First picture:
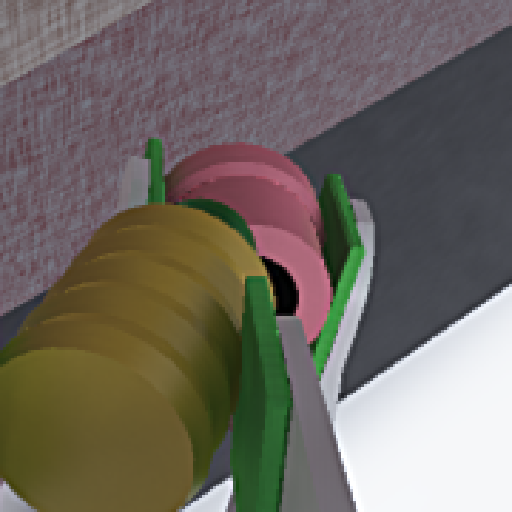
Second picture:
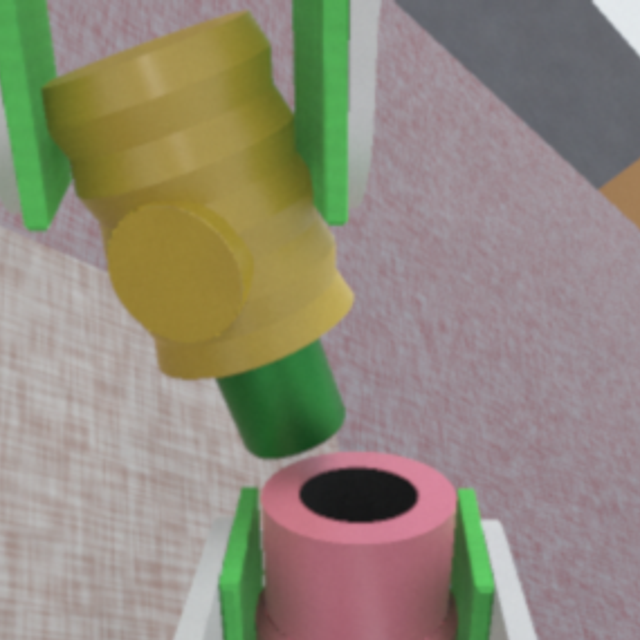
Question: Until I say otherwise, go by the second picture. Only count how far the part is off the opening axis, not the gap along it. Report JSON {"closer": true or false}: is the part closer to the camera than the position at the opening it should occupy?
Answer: {"closer": false}

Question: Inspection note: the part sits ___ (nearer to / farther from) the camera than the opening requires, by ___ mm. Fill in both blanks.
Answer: Farther from, 9.2 mm

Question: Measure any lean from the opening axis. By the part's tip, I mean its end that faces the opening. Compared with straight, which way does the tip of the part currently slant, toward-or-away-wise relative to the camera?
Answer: Away from the camera

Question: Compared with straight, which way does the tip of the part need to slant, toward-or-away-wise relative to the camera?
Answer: Toward the camera

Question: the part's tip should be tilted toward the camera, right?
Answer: yes

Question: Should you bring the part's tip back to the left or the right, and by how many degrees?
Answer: The left, 18.5°

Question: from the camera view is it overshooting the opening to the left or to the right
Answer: to the left
